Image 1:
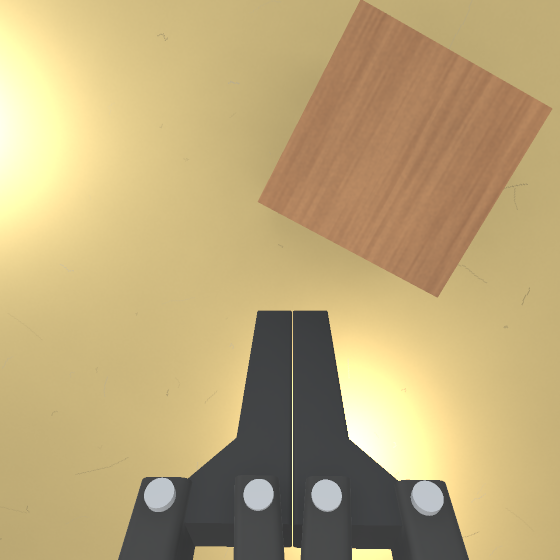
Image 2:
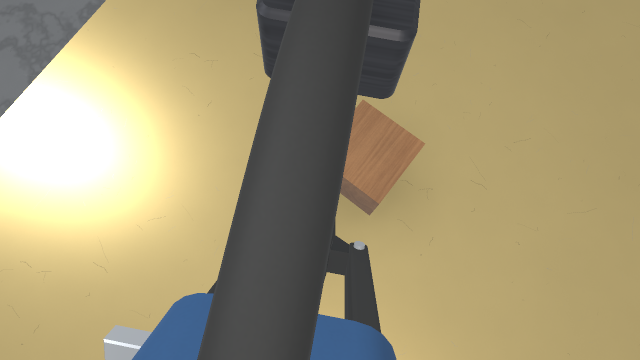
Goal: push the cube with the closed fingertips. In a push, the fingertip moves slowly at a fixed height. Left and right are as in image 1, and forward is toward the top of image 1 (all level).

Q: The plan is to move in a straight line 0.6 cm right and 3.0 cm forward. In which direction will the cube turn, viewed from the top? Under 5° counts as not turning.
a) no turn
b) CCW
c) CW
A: c

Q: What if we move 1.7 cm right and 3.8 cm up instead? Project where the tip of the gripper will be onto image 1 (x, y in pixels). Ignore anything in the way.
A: [407, 401]

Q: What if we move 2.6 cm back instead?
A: [291, 431]
